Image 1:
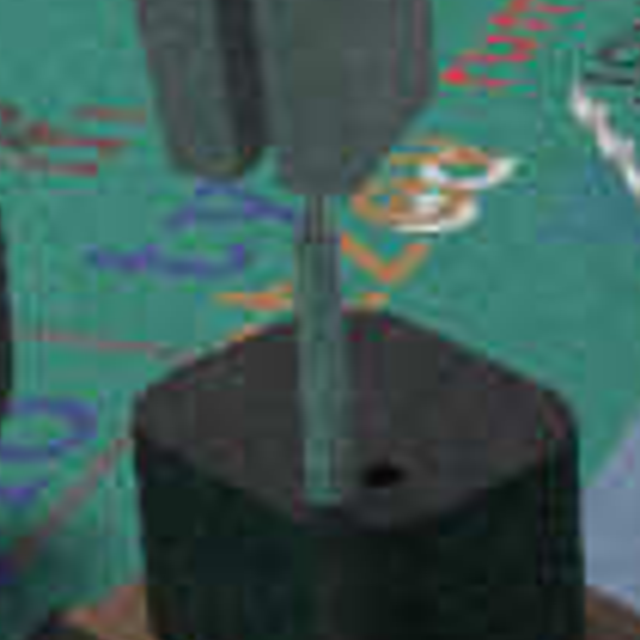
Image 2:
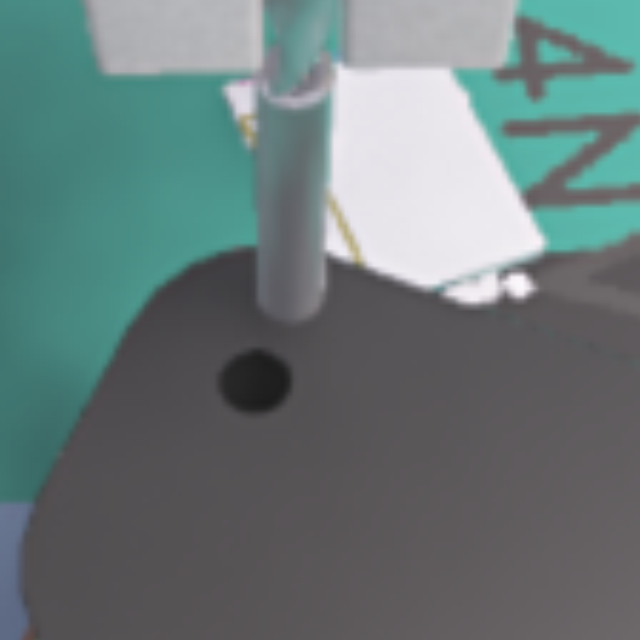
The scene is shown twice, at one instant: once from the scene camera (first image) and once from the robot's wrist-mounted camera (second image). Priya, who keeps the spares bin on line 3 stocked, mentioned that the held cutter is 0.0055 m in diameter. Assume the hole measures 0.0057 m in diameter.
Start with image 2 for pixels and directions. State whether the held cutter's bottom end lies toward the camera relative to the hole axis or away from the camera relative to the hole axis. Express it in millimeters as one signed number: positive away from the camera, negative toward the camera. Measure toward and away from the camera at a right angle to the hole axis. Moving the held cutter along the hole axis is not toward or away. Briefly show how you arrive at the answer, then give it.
Image 2: leading end at (290, 294), hole at (254, 380)
Image 1: leading end at (331, 499), hole at (382, 474)
Let g be the gap along the axis, d the offset away from image 2's camera, and s the offset to the right in image 2
s ≈ 3.1 mm
In image 2 it looks 6.7 mm out along the axis: 0.45 g + 0.89 d - 0.02 s = 6.7
In image 1 it looks -2.3 mm out along the axis: 0.87 g - 0.44 d + 0.22 s = -2.3
Solving: g = 0.3 mm, d = 7.4 mm
Final answer: 7.4
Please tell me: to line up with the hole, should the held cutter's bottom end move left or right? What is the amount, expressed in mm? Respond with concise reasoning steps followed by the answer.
Leading end at (290, 294), hole at (254, 380)
Gap along the axis ≈ 0.3 mm
Pushed straight in, it lands at (290, 296)
Its miss has a component of 38.8 px right
Scale that way ≈ 12.44 px/mm
Offset = 38.8 / 12.44 = 3.1 mm
Final answer: Left, 3.1 mm
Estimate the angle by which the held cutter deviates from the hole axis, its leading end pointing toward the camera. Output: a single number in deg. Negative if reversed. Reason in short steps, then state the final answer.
If it were straight, the held cutter would be seen about 29° from end-on
It's seen about 26° from end-on
Its tail end leans 29 - 26 = 3° toward the camera, so its leading end points away from the camera
Final answer: -3
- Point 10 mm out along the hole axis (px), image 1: (377, 399)
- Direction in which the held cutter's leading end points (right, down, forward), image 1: [0.03, 0.98, 0.22]
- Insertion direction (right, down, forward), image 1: [0.02, 0.96, 0.27]
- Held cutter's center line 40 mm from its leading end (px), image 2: (296, 14)
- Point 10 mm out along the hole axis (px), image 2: (251, 319)
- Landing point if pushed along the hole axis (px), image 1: (331, 502)
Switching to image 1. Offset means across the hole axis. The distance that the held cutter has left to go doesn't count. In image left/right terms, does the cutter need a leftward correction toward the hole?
No
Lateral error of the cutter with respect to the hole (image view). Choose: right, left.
Left
